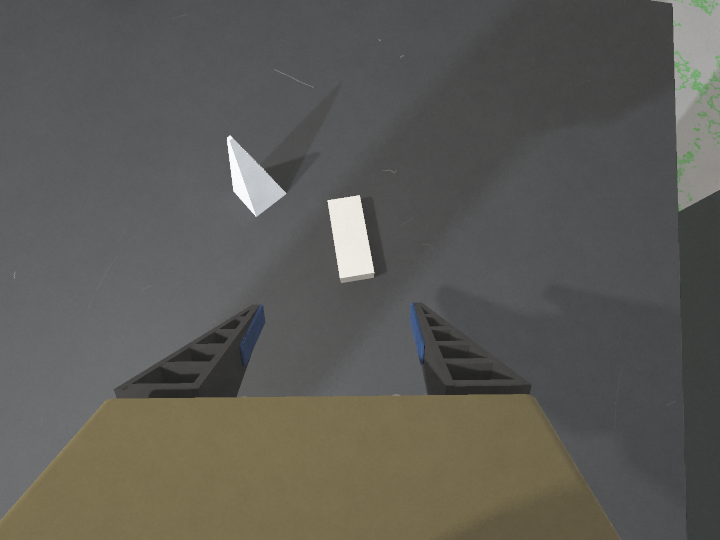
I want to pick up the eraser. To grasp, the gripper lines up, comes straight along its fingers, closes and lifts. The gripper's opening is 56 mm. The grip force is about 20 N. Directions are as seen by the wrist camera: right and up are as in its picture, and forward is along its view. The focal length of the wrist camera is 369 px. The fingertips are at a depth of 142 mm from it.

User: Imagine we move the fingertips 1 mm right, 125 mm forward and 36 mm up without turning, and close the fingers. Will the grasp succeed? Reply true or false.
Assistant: true

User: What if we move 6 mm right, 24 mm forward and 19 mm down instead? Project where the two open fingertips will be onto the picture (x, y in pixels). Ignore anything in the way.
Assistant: (291, 348) and (416, 347)

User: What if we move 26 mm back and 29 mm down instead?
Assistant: (242, 414) and (421, 412)

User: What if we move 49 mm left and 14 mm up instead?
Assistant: (137, 277) and (282, 275)

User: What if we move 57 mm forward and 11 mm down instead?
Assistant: (291, 321) and (395, 320)

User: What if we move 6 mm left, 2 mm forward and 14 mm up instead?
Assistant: (250, 278) and (394, 276)

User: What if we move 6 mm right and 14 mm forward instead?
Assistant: (287, 309) and (420, 307)

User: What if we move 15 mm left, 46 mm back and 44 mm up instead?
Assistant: (160, 166) and (375, 162)

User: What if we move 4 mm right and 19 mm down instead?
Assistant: (275, 362) and (421, 361)
